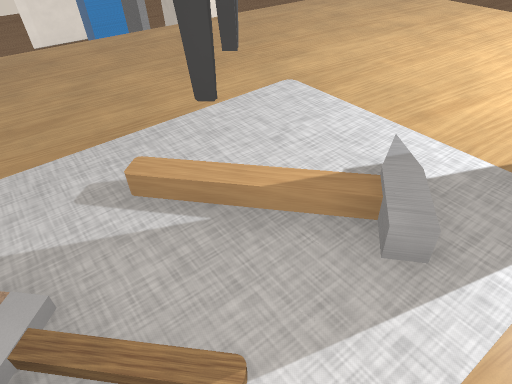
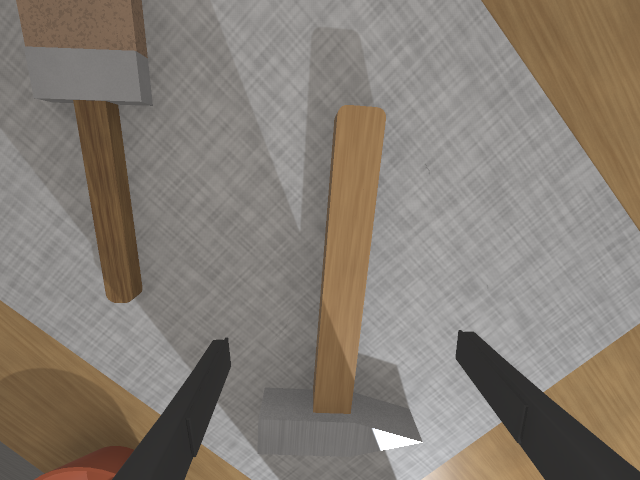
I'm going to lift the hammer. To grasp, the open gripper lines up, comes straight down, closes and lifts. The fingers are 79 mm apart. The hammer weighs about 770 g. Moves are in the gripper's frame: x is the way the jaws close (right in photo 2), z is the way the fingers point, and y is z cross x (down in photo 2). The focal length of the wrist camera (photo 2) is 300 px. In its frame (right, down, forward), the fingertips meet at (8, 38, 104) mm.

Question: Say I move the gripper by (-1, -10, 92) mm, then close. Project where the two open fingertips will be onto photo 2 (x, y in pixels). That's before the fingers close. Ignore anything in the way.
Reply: (264, 248) and (388, 245)

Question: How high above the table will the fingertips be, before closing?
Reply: 20 mm

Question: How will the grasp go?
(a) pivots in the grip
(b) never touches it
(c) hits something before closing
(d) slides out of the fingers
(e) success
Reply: a
